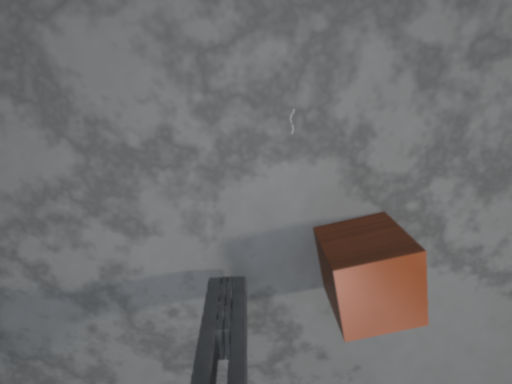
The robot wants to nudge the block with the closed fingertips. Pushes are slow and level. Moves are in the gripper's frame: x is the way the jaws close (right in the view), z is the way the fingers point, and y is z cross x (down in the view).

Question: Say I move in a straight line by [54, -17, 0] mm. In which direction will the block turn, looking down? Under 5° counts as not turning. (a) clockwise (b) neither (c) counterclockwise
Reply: a

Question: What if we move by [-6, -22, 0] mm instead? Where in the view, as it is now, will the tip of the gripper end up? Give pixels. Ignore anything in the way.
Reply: [209, 245]
